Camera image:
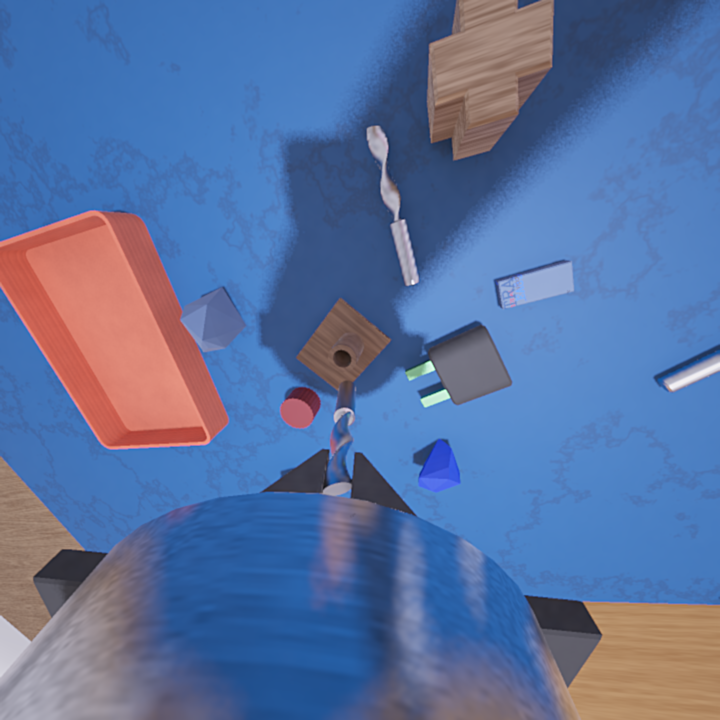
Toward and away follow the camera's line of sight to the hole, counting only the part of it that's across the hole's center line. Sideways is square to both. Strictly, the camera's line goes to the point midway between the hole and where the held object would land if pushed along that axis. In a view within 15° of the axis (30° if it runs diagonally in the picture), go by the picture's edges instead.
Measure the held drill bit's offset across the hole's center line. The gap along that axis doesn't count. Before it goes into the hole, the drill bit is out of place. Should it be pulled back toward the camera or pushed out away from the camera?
Pulled back
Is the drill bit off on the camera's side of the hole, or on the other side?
the other side
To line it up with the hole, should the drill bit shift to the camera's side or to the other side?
the camera's side
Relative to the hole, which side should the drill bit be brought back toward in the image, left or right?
Left
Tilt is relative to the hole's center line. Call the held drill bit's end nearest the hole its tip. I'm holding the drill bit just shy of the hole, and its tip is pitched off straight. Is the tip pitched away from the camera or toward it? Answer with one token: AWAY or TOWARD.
AWAY
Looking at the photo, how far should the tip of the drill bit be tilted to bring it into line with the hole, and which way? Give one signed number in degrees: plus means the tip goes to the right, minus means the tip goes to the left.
7°
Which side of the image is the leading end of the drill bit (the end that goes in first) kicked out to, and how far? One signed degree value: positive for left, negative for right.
7°
